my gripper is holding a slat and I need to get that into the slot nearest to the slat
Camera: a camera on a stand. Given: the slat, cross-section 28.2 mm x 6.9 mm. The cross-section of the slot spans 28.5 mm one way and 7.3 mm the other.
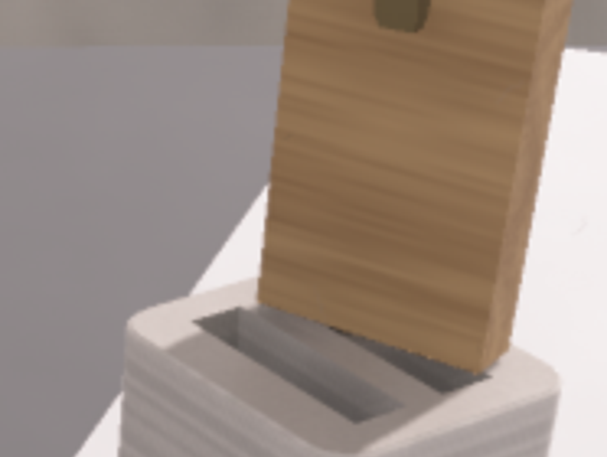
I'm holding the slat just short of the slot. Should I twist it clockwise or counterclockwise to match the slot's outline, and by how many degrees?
Clockwise, 19.8 degrees.
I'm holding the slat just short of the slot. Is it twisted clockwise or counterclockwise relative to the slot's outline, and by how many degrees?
Counterclockwise, 19.8 degrees.
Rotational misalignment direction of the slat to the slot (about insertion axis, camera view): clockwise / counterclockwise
counterclockwise
